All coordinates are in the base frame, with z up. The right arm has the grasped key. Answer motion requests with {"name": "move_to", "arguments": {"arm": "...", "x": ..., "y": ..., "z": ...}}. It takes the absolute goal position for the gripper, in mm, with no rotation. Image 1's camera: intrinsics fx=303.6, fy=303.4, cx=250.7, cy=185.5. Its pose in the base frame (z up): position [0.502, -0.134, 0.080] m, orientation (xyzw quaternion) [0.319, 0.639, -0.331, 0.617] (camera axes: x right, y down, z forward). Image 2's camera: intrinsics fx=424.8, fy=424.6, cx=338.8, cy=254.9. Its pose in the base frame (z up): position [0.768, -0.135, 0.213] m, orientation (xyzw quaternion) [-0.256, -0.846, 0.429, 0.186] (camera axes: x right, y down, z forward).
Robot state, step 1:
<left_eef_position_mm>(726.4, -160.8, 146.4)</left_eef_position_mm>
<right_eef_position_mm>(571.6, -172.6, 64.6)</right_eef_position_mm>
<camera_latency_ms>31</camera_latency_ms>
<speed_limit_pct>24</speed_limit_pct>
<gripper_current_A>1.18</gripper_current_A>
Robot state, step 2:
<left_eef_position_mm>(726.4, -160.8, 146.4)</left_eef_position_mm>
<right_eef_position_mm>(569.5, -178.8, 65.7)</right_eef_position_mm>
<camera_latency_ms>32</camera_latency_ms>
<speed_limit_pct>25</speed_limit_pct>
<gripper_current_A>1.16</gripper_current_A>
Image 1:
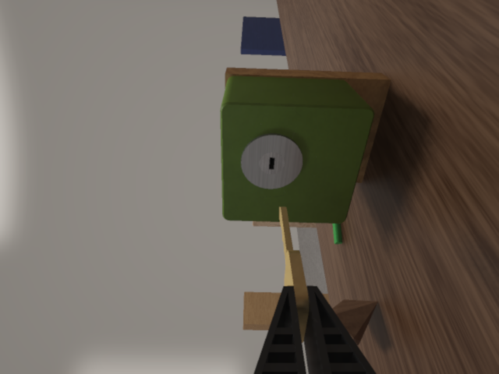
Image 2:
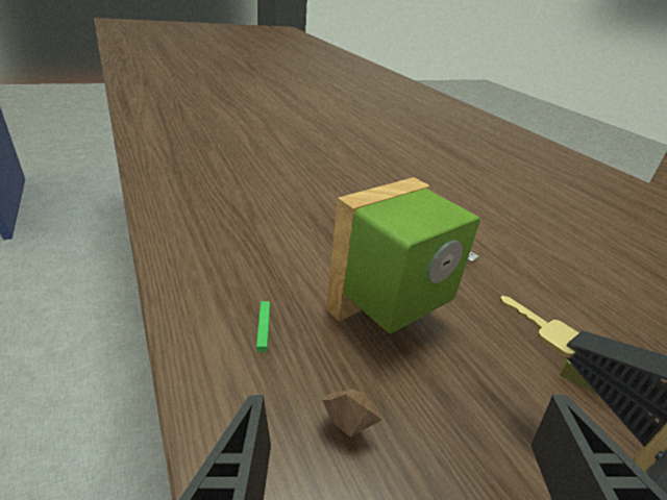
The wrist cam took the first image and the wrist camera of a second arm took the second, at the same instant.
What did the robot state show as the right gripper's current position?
(569.5, -178.8, 65.7)

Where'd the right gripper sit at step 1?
(571.6, -172.6, 64.6)

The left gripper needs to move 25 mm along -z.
{"name": "move_to", "arguments": {"arm": "left", "x": 726.4, "y": -160.8, "z": 121.4}}
